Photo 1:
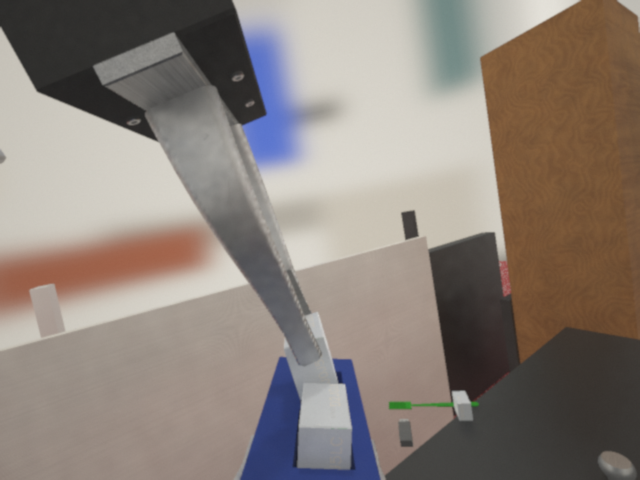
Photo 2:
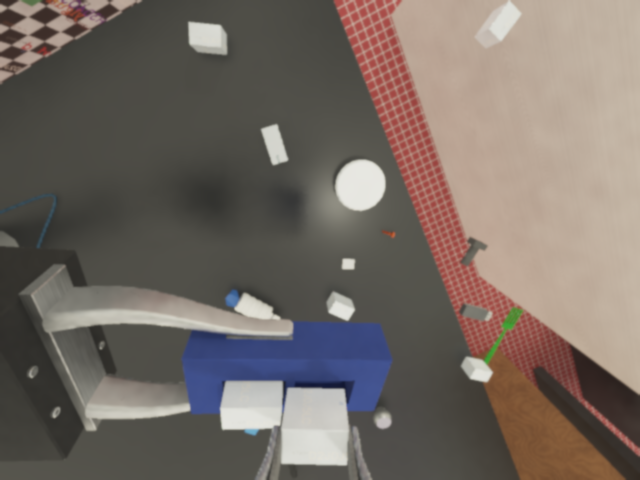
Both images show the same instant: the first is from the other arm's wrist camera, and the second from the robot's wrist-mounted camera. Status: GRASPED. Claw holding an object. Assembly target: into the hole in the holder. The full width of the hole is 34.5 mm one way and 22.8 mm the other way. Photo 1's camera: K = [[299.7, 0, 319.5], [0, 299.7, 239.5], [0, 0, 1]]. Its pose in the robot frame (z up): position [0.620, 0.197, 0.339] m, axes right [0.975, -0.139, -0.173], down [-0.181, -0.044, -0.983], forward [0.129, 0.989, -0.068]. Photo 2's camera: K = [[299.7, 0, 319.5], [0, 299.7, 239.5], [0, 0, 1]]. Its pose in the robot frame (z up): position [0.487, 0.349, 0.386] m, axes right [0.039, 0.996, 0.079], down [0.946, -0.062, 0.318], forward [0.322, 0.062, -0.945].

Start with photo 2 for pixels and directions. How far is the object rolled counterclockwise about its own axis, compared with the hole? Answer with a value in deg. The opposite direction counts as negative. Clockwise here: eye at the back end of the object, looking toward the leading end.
4.7

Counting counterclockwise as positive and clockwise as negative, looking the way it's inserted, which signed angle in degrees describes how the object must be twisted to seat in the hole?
-4.7°

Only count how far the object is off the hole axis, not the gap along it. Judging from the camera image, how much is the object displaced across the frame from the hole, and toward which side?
4.6 mm toward the left

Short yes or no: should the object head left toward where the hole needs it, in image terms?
No

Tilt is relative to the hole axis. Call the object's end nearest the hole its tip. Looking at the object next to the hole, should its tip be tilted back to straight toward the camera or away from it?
Its tip should be tilted back toward the camera.

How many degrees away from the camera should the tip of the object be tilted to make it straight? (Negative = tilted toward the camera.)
-19.1°

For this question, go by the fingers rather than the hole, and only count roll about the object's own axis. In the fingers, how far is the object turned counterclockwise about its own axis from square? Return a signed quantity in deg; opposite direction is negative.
0.0

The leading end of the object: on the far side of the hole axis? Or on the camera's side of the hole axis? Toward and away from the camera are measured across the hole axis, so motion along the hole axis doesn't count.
Camera's side

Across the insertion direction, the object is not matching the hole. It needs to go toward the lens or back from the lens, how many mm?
Back from the lens, 4.0 mm.

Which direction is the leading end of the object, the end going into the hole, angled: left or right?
right

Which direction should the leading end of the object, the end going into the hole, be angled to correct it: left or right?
left
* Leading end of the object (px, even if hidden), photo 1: (317, 376)
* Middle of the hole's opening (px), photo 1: (322, 385)
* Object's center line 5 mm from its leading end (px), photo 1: (314, 367)
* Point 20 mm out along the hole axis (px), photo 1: (324, 349)
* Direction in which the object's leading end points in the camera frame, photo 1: [0.28, 0.95, 0.16]
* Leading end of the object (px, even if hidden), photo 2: (315, 403)
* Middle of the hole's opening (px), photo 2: (323, 392)
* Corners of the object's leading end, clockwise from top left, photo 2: (288, 388), (343, 389), (341, 417), (288, 416)
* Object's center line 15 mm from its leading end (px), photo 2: (315, 425)
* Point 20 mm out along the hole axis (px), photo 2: (326, 428)
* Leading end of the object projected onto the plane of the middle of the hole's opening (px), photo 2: (314, 389)
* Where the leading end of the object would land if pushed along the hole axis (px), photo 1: (316, 390)

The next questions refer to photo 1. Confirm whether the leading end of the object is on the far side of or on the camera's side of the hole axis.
Camera's side

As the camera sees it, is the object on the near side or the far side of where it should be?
the near side

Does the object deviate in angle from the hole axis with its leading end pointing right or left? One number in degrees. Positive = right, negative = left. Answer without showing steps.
17.9
